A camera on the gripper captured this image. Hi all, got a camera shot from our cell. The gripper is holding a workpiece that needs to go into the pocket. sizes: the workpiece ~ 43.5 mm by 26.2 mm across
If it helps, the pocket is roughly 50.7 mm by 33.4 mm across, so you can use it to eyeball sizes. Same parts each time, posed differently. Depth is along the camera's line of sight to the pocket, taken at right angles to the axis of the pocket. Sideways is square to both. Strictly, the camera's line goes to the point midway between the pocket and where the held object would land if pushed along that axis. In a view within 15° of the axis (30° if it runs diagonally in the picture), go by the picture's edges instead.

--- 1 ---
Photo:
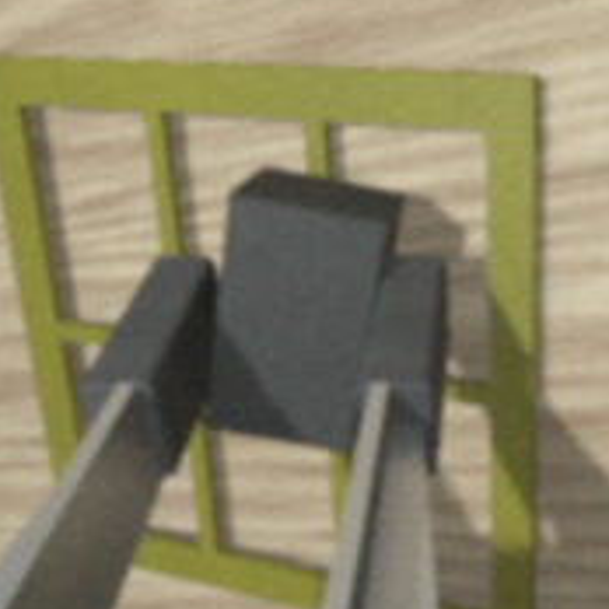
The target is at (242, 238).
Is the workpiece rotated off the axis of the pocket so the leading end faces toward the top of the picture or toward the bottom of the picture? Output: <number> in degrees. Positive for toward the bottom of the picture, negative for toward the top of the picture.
-8.8
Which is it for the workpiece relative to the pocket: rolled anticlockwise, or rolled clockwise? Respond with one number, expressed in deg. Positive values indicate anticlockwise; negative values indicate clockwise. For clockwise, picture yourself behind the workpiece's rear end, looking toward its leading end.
-11.6
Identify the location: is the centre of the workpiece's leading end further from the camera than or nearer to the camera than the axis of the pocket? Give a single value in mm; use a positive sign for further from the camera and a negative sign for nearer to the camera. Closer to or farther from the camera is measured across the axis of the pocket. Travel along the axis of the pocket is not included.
-18
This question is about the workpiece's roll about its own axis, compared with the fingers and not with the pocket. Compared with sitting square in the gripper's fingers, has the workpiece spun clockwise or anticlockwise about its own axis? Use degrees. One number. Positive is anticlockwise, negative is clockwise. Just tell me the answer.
-11.6

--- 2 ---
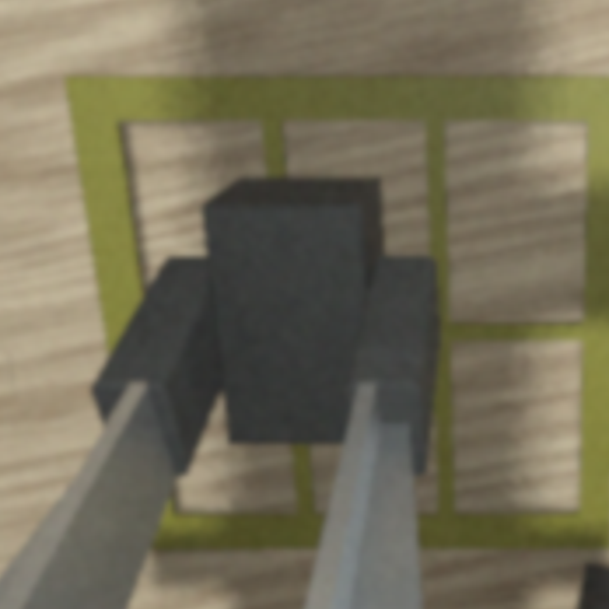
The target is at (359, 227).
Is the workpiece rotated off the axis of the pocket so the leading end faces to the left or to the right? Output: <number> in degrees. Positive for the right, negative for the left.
0.0
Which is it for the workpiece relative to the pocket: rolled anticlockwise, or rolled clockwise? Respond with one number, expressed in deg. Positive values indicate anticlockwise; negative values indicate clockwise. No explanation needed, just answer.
0.0
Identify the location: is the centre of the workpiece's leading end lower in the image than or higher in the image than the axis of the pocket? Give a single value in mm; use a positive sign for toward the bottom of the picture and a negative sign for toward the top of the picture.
0
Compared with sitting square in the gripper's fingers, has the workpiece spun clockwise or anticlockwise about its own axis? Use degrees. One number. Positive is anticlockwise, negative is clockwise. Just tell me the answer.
0.0

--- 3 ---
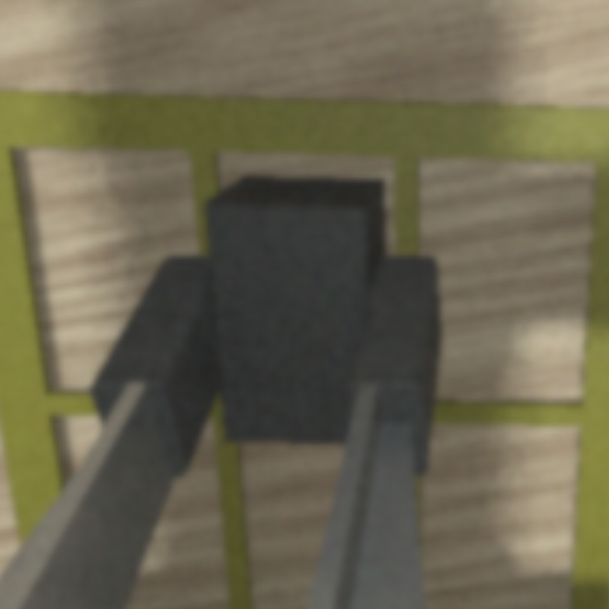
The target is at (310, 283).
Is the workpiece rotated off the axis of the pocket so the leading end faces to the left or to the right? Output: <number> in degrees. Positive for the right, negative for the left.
+0.2
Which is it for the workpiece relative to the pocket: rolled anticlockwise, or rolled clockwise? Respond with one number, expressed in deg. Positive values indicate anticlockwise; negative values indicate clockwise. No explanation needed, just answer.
0.0
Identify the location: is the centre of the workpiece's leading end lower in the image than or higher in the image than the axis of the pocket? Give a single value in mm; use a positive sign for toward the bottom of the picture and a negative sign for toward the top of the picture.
0
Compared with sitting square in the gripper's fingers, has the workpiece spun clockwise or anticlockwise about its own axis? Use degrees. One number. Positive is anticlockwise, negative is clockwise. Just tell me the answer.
-1.7

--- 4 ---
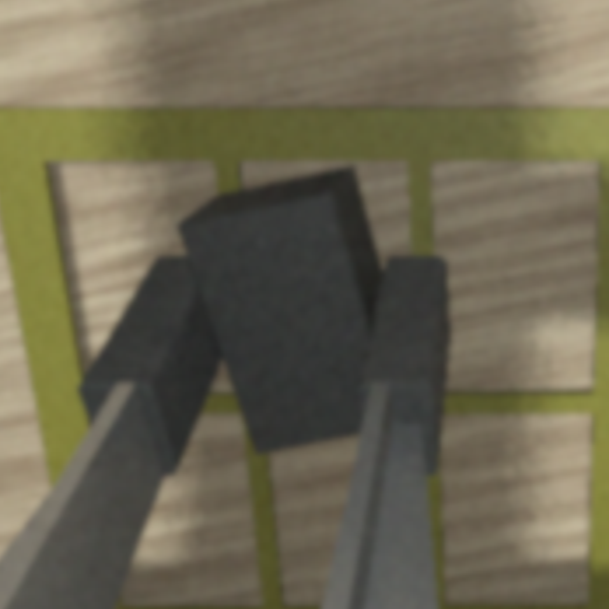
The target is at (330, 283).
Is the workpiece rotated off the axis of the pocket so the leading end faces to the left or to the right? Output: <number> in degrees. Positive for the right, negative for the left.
0.0
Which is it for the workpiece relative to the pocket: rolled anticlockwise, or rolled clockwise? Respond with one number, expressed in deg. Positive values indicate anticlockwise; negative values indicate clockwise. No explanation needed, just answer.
+12.0
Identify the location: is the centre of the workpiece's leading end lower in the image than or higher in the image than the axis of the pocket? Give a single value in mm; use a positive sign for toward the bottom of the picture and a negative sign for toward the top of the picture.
-3
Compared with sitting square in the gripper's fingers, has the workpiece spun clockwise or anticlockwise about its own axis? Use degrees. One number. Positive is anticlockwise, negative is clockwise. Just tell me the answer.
+12.0

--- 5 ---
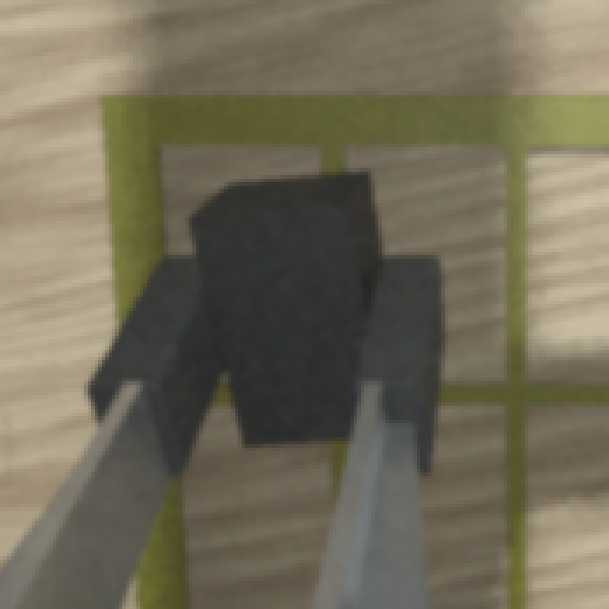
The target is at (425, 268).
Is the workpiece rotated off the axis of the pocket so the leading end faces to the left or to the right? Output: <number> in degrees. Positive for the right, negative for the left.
+1.0
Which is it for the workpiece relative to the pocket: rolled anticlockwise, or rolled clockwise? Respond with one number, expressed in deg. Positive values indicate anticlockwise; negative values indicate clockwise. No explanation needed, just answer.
+5.3
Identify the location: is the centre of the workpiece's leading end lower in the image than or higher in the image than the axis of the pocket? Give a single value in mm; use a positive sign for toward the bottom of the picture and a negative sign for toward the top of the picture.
+1
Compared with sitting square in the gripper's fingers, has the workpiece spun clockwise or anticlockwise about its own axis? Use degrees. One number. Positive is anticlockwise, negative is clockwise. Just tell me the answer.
+5.4

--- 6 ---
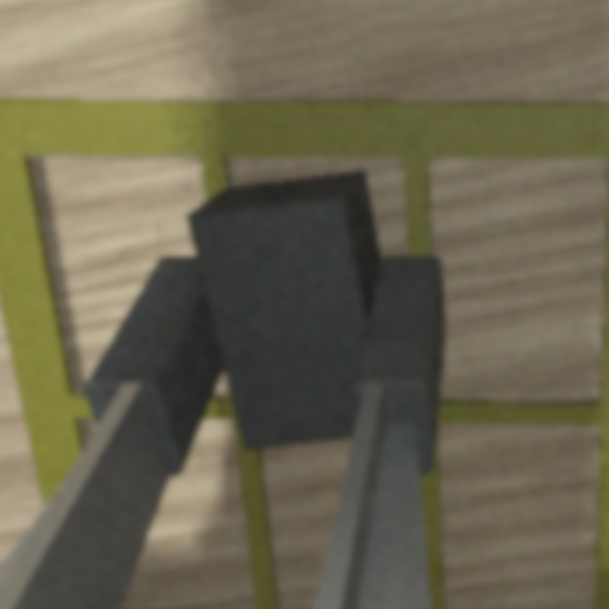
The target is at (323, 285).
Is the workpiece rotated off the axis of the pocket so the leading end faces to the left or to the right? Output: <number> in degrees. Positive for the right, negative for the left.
-2.3
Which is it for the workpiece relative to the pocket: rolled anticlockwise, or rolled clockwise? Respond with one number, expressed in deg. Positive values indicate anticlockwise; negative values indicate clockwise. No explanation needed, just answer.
+7.1
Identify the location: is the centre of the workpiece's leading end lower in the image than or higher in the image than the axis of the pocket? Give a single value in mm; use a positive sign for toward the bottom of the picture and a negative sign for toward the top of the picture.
0
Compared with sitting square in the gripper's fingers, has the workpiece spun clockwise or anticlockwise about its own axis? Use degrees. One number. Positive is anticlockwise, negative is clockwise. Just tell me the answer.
+7.1

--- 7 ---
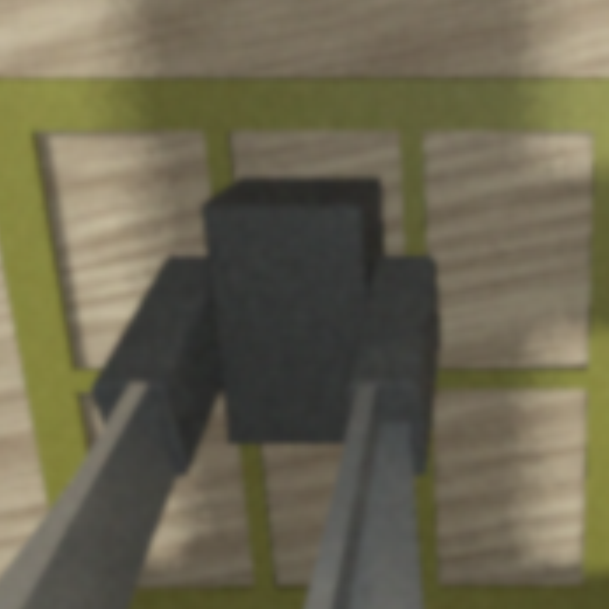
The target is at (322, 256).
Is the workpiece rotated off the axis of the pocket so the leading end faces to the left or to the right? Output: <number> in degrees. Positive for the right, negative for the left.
+0.2
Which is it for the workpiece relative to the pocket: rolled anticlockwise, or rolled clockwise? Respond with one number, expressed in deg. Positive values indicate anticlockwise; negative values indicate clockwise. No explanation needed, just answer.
0.0
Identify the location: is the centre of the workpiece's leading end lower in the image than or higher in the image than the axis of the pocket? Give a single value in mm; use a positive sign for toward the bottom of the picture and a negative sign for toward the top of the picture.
+3
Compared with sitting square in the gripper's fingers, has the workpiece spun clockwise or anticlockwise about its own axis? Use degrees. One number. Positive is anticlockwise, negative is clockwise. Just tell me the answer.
0.0

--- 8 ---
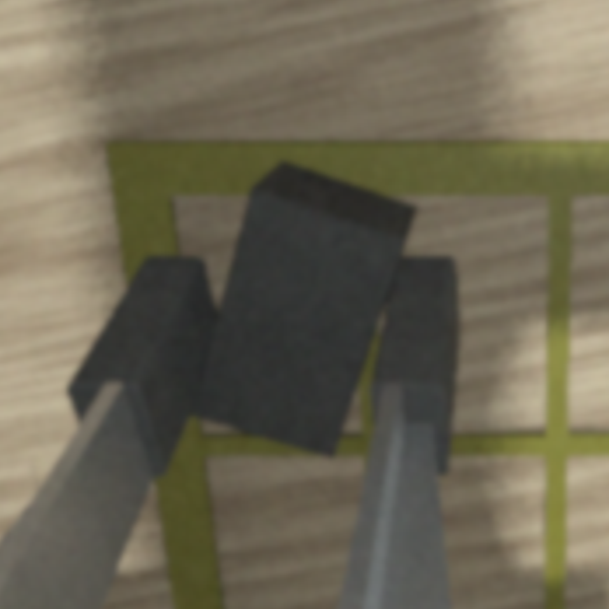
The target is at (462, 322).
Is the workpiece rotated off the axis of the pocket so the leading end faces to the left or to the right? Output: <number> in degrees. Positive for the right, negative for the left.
-1.3
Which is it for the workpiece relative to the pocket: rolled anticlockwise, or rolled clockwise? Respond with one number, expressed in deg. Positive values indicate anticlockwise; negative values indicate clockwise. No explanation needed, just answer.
-20.1
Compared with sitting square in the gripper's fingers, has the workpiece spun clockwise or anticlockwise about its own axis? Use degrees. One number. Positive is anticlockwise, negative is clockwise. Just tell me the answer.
-20.1
